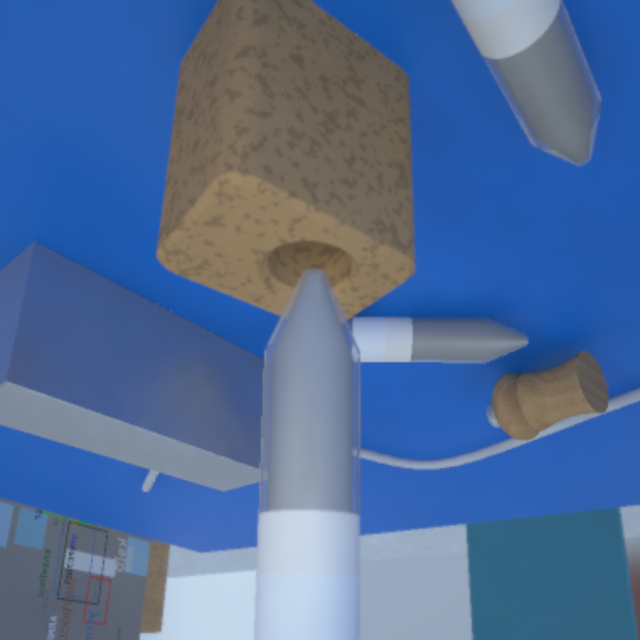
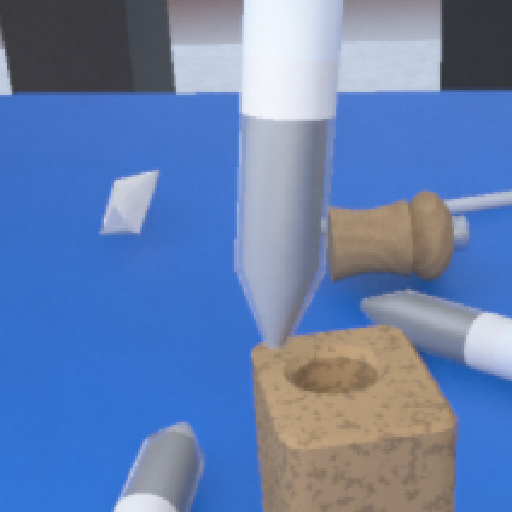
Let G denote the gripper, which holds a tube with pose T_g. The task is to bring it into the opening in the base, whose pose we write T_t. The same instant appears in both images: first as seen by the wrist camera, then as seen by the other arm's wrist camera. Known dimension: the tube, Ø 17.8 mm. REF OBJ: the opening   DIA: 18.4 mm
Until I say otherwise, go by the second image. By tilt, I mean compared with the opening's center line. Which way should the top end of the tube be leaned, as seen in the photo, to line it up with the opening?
Left

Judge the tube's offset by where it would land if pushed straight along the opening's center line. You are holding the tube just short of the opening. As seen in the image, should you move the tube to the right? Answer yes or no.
Yes

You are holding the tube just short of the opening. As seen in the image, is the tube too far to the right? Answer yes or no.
No

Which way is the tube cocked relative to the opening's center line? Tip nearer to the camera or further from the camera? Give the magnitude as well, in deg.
6° nearer

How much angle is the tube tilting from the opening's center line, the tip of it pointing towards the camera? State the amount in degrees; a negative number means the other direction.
6

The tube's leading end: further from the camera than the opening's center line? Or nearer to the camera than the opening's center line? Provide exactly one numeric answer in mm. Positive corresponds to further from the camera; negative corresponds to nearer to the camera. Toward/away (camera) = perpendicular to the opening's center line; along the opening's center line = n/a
-10.4

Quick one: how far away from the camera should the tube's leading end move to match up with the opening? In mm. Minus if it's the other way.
10.4
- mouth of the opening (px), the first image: (309, 274)
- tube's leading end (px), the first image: (314, 274)
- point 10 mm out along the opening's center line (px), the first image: (308, 313)
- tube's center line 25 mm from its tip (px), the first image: (311, 401)
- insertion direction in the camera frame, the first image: [0.02, -0.94, 0.34]
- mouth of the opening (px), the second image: (335, 368)
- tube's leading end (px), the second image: (276, 346)
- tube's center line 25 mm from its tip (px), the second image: (282, 224)
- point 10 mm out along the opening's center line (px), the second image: (333, 326)
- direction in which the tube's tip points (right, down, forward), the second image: [-0.03, 0.91, 0.41]
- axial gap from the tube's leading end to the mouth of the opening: 11.2 mm
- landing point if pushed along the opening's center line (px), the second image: (279, 394)
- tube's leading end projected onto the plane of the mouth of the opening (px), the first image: (315, 225)

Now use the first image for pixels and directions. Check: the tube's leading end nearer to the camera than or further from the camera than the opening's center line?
nearer

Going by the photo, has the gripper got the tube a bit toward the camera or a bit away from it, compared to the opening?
A bit toward the camera, 15.8 mm.
